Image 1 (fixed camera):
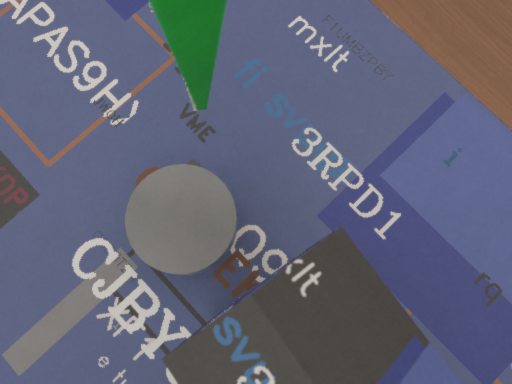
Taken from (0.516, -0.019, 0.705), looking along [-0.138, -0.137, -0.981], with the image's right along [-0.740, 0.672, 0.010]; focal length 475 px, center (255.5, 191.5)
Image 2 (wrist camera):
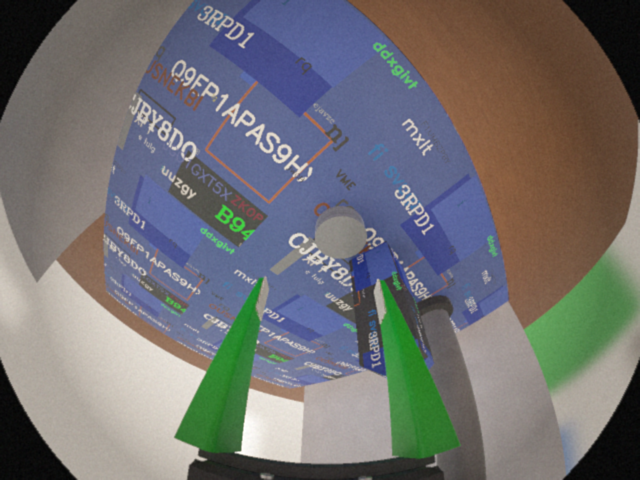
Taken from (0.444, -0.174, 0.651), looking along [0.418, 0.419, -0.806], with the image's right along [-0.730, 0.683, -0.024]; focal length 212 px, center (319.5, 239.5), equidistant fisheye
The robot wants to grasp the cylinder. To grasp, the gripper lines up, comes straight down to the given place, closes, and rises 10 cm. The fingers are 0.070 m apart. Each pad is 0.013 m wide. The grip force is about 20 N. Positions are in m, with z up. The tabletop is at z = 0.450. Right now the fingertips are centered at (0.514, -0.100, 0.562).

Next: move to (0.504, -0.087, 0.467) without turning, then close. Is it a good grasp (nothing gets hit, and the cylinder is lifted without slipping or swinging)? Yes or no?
No

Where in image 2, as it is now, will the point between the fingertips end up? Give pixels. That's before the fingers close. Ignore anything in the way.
(339, 215)
